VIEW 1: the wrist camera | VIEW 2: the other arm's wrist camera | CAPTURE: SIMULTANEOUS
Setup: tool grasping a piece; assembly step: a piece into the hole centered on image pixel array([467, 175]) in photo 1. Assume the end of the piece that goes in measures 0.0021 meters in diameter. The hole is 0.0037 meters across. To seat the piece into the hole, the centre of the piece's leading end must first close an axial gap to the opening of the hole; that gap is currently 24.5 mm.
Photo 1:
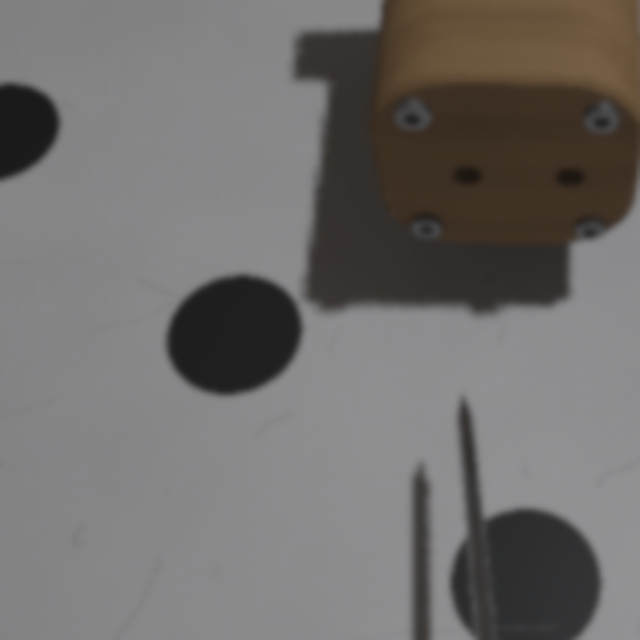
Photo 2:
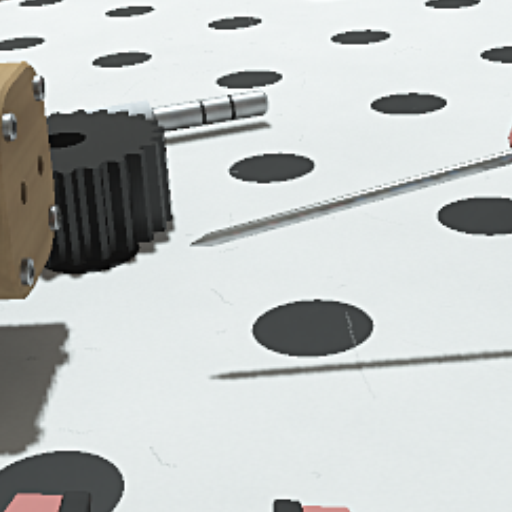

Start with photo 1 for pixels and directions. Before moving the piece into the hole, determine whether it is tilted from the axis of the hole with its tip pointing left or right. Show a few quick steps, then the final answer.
Tip at [462, 395]
20 mm back along its center line: [477, 547]
If it were straight, that would be at [455, 560]
The difference has a component of 21.3 px right
At about 9.13 px/mm, that's 21.3 / 9.13 = 2.3 mm
Its rear end leans asin(2.3 / 20) = 7° that way, so its tip points left
So: left

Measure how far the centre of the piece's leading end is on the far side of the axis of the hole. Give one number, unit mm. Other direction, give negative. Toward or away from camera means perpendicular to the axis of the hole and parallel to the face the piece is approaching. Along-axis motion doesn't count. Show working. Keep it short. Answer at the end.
Photo 1: tip at [462, 395], hole at [467, 175]
Photo 2: tip at [190, 245], hole at [23, 192]
Let g be the gap along the axis, d the offset away from photo 1's camera, and s the offset to the right in photo 1
s ≈ 0.7 mm
In photo 1 it looks 25.7 mm out along the axis: 0.81 g + 0.58 d = 25.7
In photo 2 it looks 9.3 mm across the axis (down is positive): 0.96 d - 0.28 s = 9.3
Solving: g = 24.6 mm, d = 9.9 mm
So: 9.9

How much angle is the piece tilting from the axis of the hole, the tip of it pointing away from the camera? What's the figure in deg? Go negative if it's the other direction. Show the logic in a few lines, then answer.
If it were straight, the piece would be seen about 66° from end-on
It's seen about 56° from end-on
Its rear end leans 66 - 56 = 10° towards the camera, so its tip points away from the camera
So: 10

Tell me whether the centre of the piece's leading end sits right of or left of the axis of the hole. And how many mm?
right, 0.7 mm
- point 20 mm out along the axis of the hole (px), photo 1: [459, 321]
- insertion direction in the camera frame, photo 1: [0.02, -0.89, 0.46]
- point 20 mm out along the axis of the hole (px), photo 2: [154, 184]
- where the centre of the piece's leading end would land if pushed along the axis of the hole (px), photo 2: [31, 254]
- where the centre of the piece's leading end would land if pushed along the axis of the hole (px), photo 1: [470, 221]
